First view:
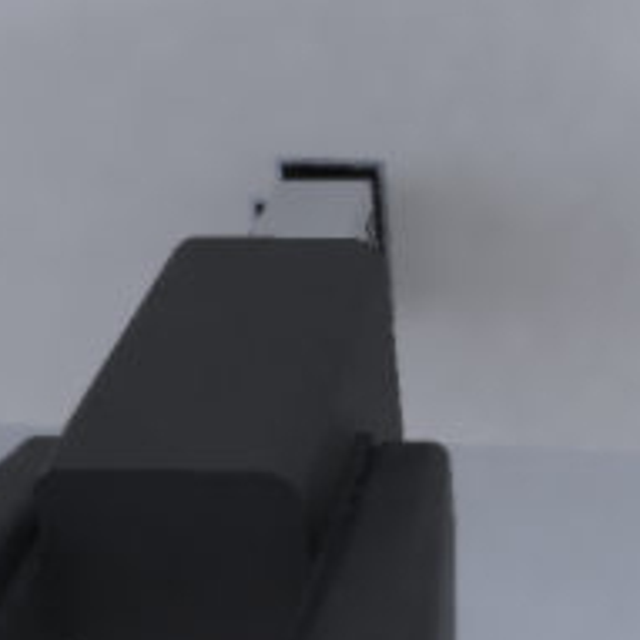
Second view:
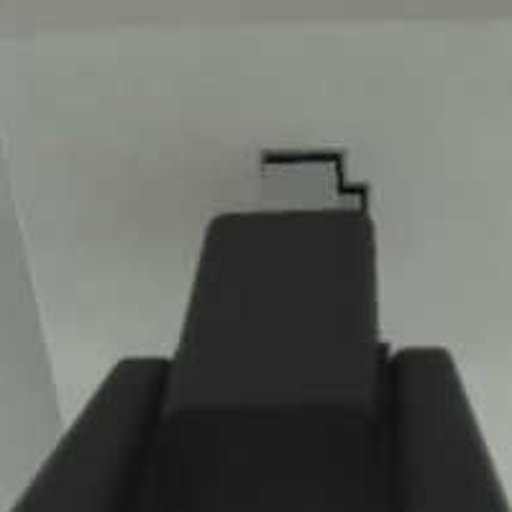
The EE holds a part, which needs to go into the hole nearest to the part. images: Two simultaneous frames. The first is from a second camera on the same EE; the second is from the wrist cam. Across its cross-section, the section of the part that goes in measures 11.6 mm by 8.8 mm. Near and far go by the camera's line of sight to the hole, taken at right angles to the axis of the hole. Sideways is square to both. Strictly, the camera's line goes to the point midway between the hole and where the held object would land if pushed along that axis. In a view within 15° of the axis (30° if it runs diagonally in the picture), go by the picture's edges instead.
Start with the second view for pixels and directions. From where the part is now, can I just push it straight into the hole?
Yes. It's lined up and straight, so push it straight in.
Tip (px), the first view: (333, 252)
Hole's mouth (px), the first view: (336, 240)
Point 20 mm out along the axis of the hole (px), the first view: (275, 371)
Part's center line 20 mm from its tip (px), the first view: (277, 384)
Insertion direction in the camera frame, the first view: [0.03, -0.56, 0.83]
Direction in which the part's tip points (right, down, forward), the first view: [0.01, -0.55, 0.84]
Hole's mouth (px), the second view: (306, 214)
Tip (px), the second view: (304, 219)
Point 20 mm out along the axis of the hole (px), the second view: (300, 317)
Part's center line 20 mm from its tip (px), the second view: (294, 326)
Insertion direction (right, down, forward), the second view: [-0.03, -0.61, 0.79]
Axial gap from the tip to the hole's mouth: 1.6 mm
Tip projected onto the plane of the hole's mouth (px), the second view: (305, 212)
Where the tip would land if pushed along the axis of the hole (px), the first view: (337, 243)
